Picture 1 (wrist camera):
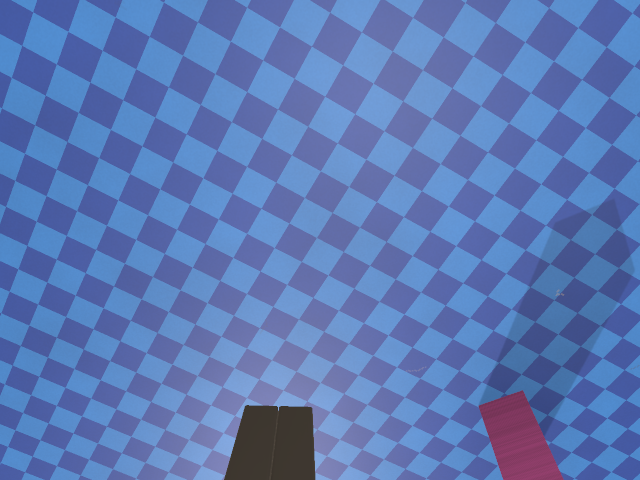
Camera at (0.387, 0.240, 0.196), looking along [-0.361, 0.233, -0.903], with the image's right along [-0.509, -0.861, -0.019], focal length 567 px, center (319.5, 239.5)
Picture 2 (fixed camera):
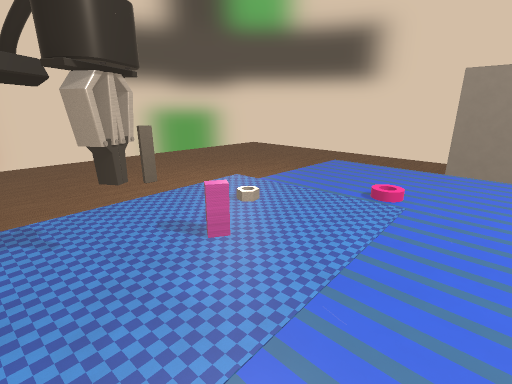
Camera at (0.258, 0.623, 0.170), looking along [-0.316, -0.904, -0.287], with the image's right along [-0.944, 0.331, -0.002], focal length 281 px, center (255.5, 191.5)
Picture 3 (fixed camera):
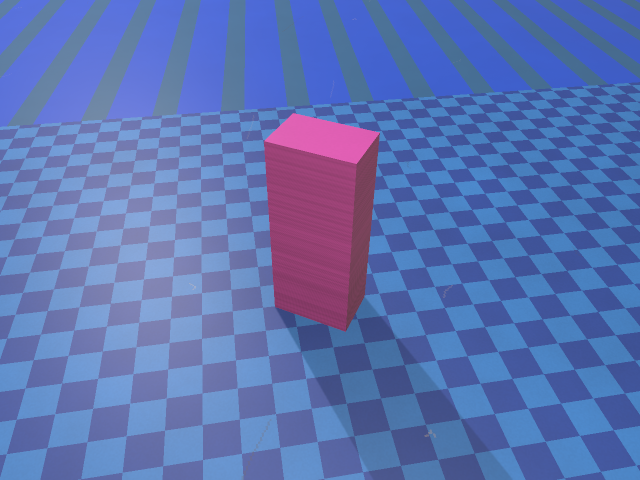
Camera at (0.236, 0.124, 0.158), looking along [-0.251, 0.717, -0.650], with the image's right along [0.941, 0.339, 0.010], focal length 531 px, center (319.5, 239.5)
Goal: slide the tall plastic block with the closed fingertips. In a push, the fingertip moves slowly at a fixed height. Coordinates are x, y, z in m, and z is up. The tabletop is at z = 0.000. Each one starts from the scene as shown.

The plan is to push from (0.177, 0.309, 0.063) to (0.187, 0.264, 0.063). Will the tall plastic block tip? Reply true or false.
true

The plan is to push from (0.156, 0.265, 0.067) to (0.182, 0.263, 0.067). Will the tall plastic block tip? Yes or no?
Yes
